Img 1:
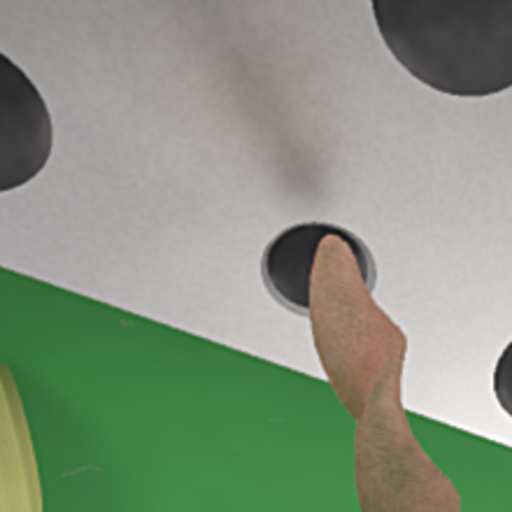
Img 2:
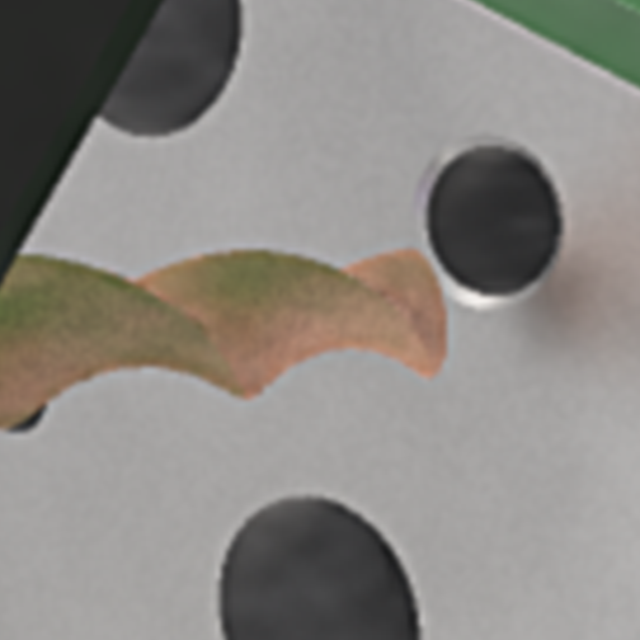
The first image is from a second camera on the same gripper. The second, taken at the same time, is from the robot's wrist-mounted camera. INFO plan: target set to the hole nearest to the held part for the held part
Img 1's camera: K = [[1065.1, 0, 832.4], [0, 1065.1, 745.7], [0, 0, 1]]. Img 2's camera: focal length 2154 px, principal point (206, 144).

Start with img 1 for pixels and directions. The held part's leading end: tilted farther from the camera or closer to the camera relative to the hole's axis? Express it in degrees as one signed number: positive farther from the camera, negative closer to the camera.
-3

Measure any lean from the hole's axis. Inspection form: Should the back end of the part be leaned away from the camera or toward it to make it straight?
The back end should be leaned 3° toward the camera.

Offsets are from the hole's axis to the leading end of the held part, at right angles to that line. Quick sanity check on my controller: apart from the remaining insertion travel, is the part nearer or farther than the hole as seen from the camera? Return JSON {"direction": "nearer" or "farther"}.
{"direction": "nearer"}

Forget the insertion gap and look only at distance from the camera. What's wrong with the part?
Too close to the camera.
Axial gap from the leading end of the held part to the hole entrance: 10.3 mm
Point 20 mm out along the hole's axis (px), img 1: (356, 363)
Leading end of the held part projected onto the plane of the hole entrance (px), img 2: (483, 301)

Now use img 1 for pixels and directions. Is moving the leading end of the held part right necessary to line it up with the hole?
No
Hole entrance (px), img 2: (485, 221)
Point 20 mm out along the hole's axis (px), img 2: (358, 237)
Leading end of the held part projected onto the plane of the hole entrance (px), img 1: (320, 225)
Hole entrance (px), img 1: (320, 272)
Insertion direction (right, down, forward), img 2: [0.60, -0.03, 0.80]
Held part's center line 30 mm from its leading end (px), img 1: (390, 436)
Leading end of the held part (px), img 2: (420, 313)
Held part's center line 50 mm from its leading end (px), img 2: (36, 338)
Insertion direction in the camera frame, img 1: [-0.45, -0.79, 0.42]

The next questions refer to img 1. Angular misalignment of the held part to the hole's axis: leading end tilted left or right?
Right
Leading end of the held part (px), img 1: (339, 271)

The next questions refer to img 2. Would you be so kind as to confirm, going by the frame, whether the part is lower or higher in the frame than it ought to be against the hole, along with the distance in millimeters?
Lower, 6.7 mm

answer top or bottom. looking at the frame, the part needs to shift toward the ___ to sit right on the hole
top
